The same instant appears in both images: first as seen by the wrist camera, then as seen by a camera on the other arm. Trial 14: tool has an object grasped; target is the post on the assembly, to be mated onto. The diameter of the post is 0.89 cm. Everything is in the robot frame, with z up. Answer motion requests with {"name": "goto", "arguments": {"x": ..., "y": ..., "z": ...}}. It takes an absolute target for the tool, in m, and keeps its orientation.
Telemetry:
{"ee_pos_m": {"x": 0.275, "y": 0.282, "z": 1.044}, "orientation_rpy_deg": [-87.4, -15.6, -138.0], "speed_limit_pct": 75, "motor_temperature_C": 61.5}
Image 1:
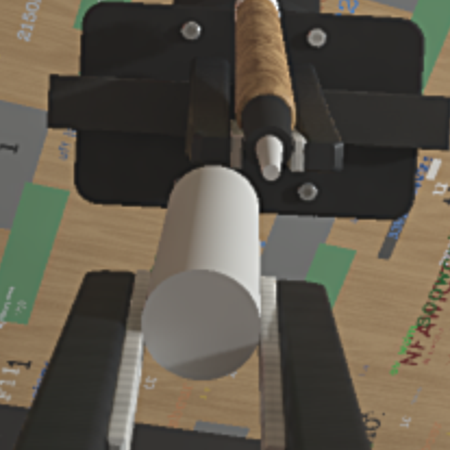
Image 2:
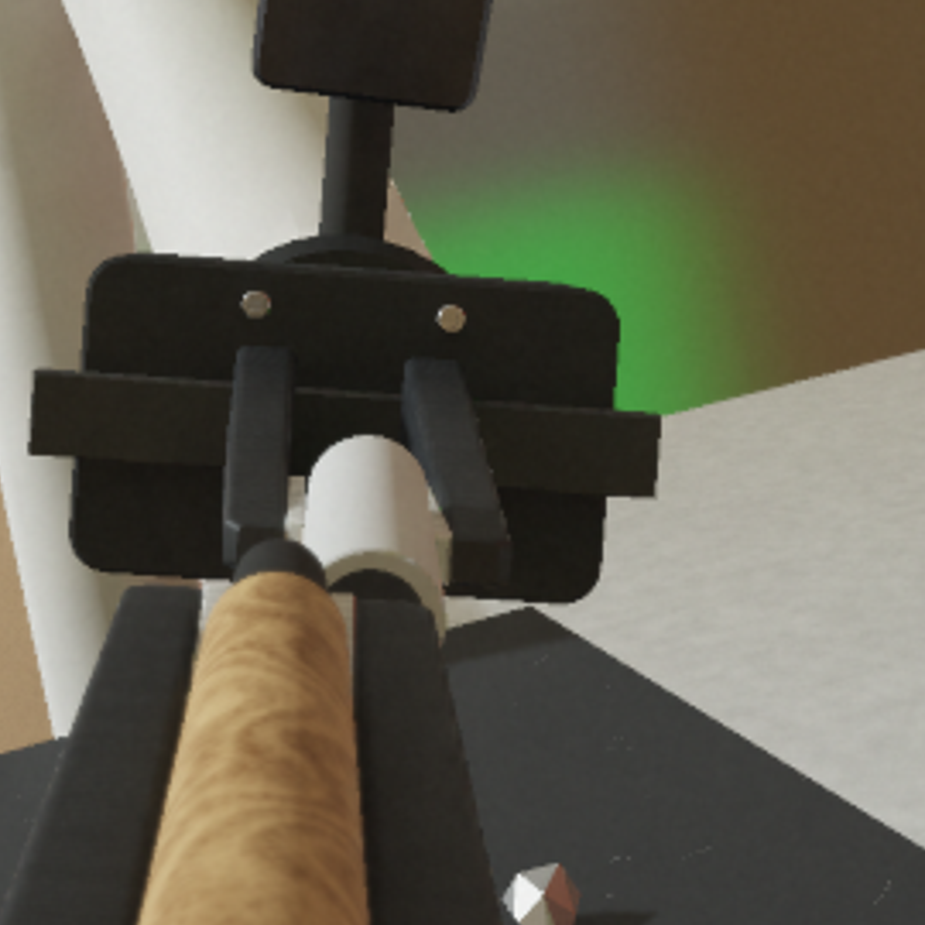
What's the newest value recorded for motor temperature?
61.5 C
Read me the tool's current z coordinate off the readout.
1.044 m
